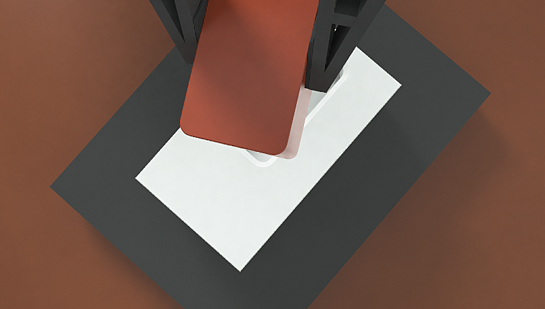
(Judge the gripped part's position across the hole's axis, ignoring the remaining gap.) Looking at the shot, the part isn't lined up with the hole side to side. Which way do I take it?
Right
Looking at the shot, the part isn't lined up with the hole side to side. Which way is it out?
Left
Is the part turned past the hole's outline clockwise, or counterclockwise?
counterclockwise
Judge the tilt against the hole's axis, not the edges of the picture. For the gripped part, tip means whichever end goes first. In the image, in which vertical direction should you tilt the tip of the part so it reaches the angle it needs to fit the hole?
Down
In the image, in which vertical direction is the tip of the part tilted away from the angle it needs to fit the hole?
Up
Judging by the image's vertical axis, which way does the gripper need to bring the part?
Up
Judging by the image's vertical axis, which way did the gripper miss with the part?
Down
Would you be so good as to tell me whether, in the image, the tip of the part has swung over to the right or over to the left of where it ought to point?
It has swung 5° over to the right.
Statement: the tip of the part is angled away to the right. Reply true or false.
true
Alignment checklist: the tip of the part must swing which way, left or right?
left
